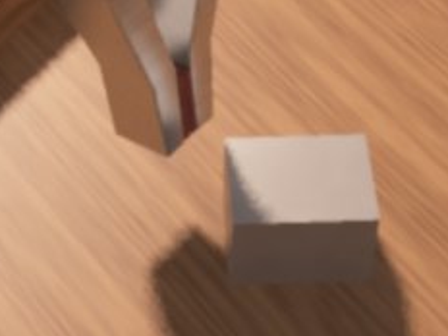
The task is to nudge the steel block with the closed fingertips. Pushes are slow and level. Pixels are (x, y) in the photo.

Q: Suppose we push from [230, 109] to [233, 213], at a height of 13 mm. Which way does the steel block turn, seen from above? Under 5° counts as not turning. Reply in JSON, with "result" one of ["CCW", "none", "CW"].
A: {"result": "CCW"}
